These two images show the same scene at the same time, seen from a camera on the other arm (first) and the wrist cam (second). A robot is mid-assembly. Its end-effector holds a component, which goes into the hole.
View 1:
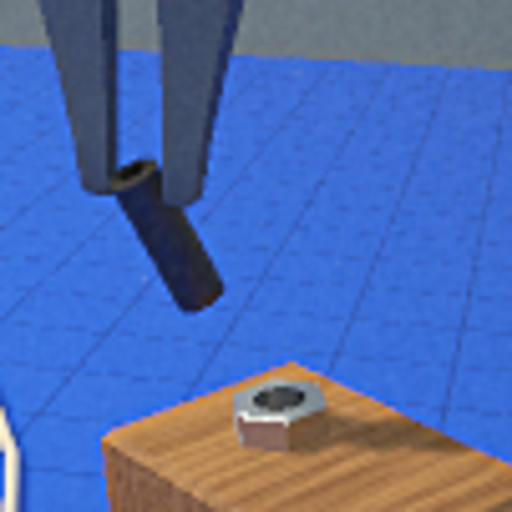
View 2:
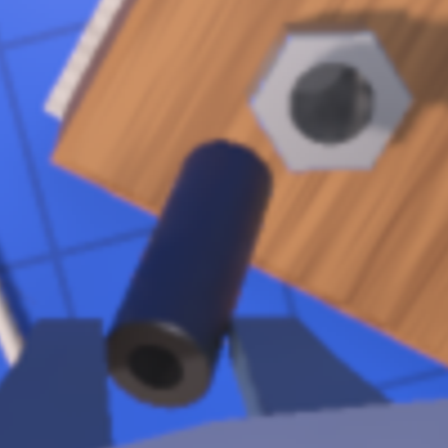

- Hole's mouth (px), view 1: [279, 398]
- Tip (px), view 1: [201, 297]
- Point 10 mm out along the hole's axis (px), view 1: [275, 348]
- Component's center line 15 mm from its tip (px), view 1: [164, 230]
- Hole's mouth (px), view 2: [331, 103]
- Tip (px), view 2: [227, 179]
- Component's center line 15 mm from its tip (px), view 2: [191, 272]
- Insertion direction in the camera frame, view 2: [0.07, -0.24, 0.97]
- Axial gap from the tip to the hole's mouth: 19.6 mm
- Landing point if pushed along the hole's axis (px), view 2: [218, 125]
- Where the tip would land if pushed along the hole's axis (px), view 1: [210, 396]
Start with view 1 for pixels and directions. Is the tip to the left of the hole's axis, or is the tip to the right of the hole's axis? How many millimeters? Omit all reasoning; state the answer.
12.4 mm left
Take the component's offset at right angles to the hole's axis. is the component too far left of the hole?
yes
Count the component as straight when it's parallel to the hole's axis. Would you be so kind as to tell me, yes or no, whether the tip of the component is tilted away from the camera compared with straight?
Yes
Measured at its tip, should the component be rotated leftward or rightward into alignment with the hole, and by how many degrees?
Leftward, 20°
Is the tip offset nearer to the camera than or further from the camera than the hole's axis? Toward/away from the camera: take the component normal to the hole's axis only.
Further
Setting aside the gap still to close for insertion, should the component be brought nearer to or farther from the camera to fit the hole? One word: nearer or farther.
nearer
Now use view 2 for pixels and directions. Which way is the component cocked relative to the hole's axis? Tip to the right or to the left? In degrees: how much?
19° right
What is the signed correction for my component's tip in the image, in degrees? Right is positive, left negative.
-19°
